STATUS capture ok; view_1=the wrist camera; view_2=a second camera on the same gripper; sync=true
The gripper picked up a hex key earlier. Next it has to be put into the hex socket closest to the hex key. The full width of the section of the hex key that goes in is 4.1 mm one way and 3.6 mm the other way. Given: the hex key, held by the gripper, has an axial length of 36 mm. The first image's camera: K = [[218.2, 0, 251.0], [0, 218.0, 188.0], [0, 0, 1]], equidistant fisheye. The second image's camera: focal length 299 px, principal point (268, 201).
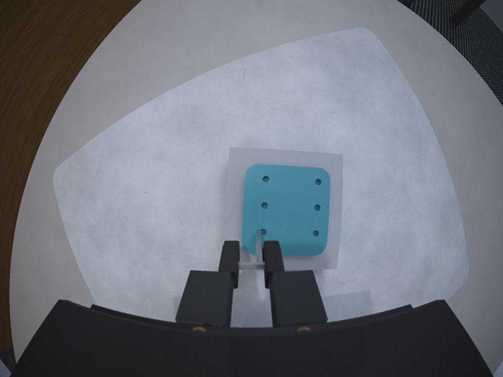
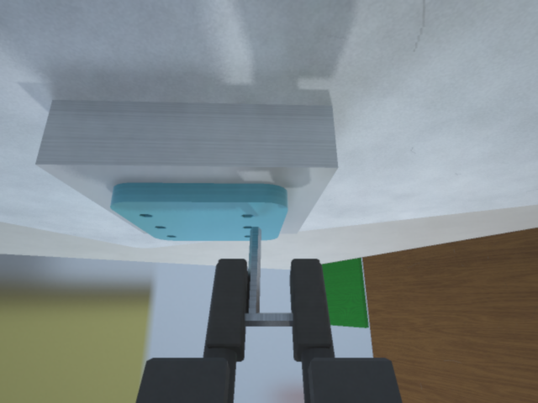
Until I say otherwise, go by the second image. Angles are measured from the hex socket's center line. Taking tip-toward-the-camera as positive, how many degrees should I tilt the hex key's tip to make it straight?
25 degrees
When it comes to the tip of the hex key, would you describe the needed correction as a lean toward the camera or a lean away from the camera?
Toward
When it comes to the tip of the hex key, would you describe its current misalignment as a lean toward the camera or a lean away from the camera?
Away
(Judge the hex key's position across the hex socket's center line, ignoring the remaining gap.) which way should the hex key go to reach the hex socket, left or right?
left
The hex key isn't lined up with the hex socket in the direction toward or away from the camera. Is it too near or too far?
Too far
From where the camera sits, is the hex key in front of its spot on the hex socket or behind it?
behind
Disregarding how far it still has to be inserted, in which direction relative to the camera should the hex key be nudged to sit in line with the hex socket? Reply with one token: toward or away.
toward
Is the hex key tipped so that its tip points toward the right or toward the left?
Its tip points toward the right.
